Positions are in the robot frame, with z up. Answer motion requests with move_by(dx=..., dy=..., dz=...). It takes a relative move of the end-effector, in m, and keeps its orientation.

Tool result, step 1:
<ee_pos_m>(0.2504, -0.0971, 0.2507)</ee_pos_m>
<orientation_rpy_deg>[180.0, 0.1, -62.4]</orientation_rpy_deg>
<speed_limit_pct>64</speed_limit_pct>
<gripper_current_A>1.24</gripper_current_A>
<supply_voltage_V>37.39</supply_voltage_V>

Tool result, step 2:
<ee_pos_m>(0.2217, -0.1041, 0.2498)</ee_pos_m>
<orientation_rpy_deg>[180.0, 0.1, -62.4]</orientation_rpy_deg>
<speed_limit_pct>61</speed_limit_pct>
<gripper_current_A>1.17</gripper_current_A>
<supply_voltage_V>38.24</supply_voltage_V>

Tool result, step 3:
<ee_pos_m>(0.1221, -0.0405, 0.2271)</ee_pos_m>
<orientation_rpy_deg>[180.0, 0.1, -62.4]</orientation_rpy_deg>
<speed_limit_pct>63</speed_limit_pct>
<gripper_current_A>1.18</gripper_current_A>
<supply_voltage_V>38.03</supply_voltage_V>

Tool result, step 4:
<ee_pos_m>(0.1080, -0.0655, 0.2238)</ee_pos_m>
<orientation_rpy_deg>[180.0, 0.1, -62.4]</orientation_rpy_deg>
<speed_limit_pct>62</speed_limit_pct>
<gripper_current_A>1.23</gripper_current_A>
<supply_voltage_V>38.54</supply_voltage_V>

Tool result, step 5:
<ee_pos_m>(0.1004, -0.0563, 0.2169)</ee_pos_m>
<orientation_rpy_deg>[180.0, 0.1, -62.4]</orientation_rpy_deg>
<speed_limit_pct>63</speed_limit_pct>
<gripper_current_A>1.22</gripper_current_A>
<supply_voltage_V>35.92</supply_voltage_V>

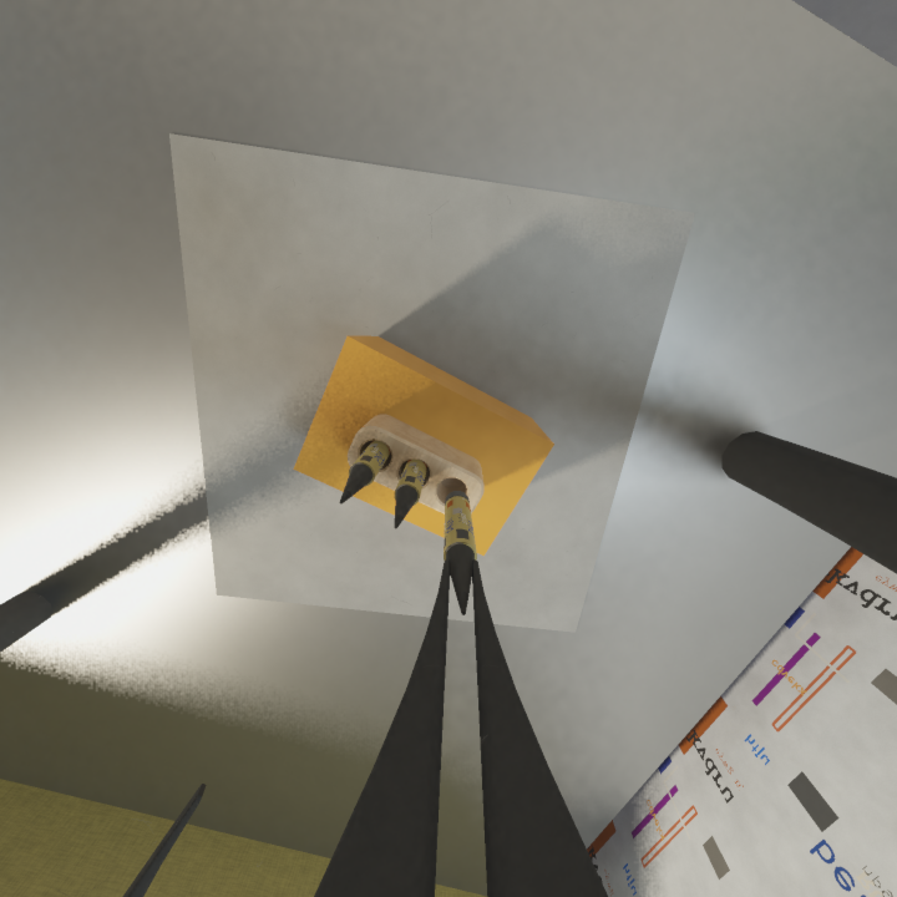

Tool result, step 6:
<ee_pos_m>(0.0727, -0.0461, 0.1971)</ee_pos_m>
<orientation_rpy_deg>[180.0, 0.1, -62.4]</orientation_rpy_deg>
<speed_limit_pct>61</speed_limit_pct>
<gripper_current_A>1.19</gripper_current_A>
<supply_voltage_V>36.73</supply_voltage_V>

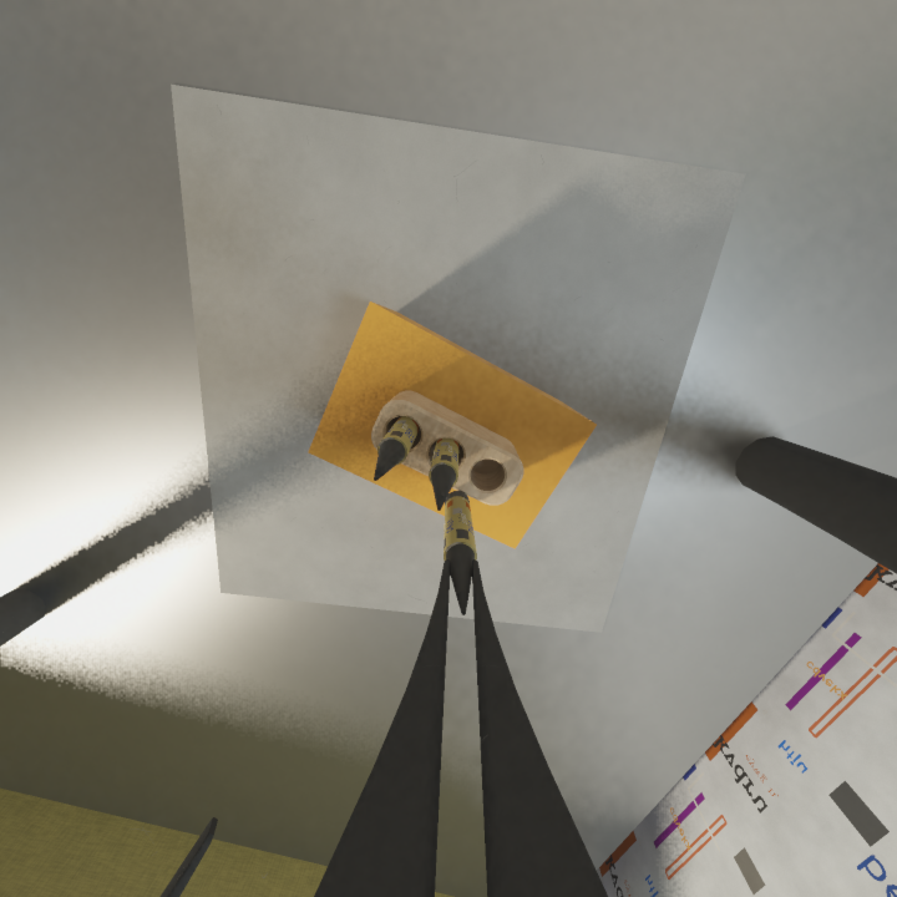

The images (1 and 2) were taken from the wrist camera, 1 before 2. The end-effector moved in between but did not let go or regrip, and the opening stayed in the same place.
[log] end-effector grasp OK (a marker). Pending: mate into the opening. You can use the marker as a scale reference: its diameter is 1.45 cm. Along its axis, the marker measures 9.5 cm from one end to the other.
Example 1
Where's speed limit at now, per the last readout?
61%

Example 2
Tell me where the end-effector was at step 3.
(0.1221, -0.0405, 0.2271)

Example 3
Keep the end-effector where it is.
move_by(dx=0.0000, dy=0.0000, dz=0.0000)
